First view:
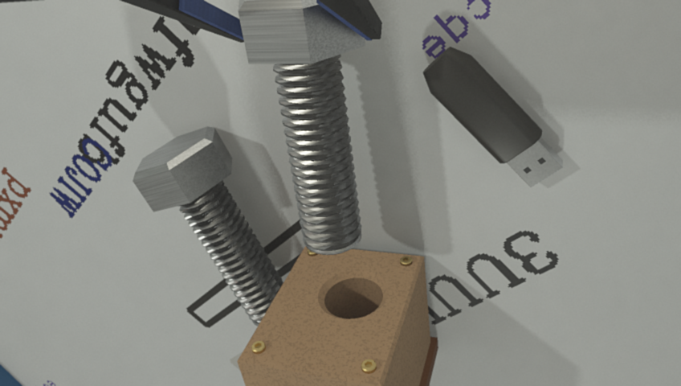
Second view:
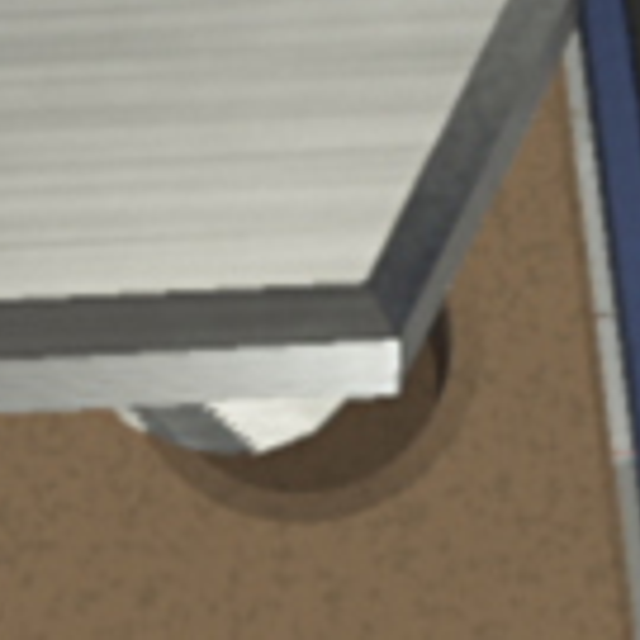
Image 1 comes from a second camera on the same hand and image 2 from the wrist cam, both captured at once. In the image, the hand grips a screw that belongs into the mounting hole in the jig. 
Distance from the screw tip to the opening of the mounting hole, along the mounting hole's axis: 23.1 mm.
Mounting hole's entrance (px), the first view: (352,293)
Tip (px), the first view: (333,239)
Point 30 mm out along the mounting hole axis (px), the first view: (341,224)
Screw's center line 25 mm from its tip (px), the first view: (323,172)
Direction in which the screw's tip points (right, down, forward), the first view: [0.12, 0.87, 0.48]
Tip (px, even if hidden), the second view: (227,292)
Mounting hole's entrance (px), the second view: (299,332)
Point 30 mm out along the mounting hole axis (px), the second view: (291,280)
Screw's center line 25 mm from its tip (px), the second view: (209,212)
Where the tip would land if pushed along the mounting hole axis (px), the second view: (239,331)
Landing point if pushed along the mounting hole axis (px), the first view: (342,291)
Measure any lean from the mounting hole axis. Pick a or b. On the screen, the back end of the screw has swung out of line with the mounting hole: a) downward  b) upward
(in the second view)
b
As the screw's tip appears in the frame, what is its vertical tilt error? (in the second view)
Tip tilted down
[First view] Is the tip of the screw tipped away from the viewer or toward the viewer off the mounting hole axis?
Toward
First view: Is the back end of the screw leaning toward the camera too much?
No
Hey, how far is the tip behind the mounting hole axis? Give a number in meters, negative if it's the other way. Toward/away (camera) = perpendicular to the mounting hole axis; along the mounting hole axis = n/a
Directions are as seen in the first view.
0.0021
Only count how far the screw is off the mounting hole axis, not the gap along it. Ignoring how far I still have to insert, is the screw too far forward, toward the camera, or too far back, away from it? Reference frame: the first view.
It's too far back.
